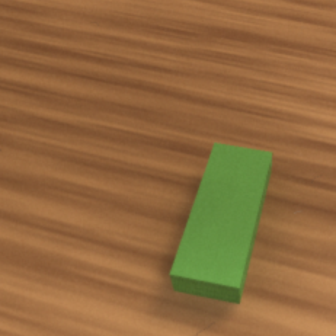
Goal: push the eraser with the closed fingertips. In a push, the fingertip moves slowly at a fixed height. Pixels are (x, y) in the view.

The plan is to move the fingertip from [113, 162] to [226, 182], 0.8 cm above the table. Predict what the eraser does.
It slides, and turns clockwise by about 30° (seen from above).
